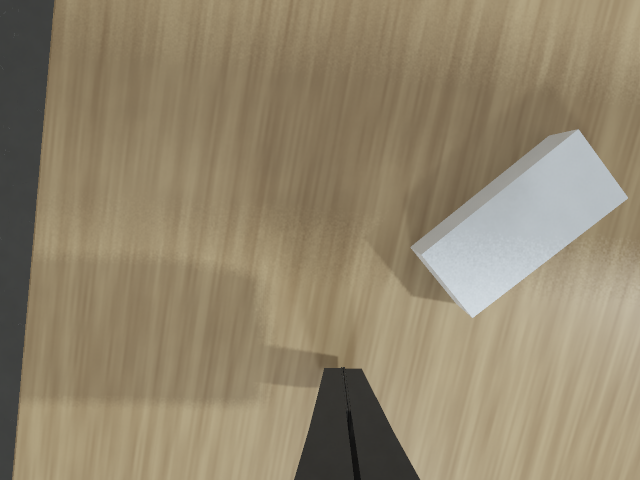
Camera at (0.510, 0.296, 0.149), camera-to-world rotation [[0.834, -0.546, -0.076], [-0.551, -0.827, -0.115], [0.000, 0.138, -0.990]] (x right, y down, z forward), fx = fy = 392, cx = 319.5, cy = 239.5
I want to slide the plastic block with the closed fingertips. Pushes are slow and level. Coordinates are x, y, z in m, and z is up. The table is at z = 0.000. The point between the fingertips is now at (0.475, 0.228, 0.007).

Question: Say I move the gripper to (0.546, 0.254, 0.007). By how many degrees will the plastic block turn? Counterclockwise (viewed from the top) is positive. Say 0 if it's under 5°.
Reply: -18
